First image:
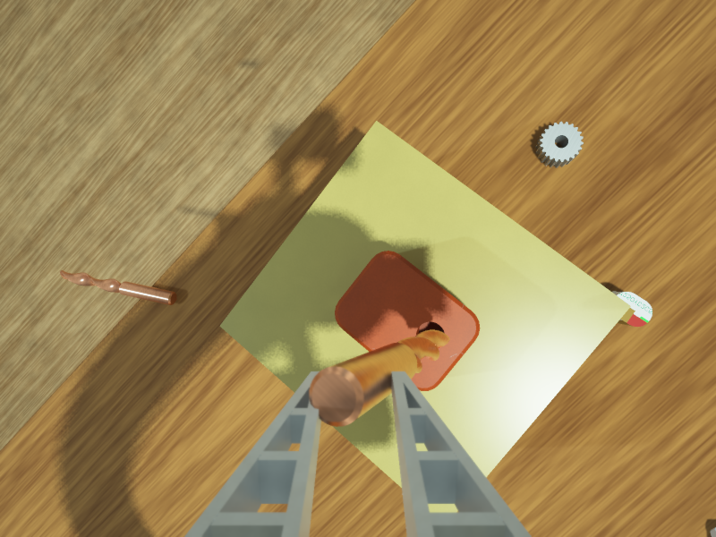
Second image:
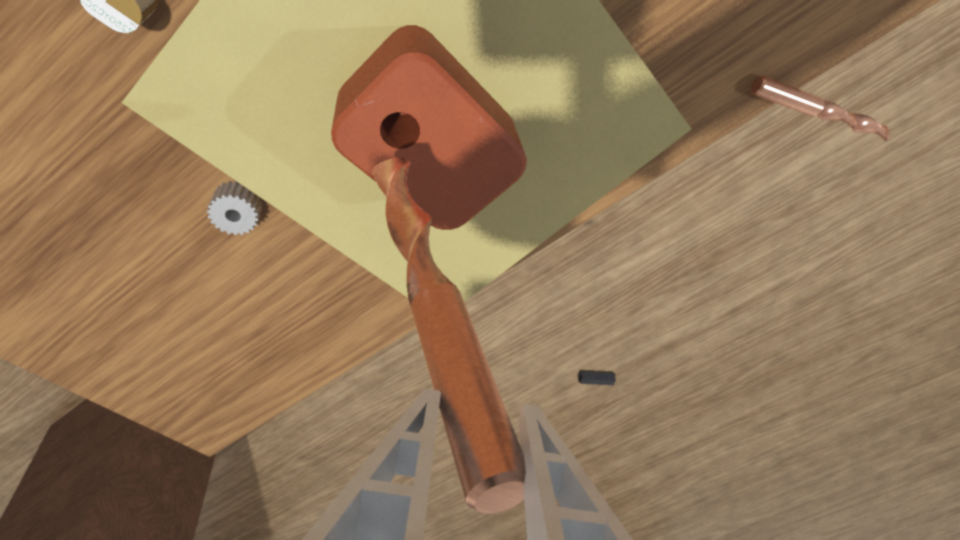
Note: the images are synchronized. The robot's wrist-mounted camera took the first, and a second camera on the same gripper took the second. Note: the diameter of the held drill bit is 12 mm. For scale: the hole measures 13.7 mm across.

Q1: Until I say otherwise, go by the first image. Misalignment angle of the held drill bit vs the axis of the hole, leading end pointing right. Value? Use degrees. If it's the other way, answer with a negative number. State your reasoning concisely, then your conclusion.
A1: Leading end at [436, 342]
50 mm back along its center line: [407, 357]
If it were straight, that would be at [433, 359]
The difference has a component of 26.2 px left
At about 3.15 px/mm, that's 26.2 / 3.15 = 8.3 mm
Its tail end leans asin(8.3 / 50) = 10° that way, so its leading end points right
So: 10
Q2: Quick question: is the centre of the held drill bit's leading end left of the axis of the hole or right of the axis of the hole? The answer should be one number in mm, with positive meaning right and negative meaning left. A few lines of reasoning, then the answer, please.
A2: Leading end at [436, 342], hole at [430, 336]
Gap along the axis ≈ 25.4 mm
Pushed straight in, it lands at [437, 336]
Its miss has a component of 6.7 px right
Scale that way ≈ 2.13 px/mm
Offset = 6.7 / 2.13 = 3.1 mm
So: 3.1
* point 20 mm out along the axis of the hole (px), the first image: [429, 340]
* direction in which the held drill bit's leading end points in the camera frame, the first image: [0.34, 0.05, 0.94]
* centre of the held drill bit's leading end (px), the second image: [391, 166]
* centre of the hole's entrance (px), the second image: [400, 130]
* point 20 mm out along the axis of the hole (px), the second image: [400, 159]
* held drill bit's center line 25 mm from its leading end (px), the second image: [406, 212]
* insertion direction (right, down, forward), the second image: [-0.12, -0.63, 0.77]
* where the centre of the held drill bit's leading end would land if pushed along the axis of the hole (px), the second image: [390, 130]
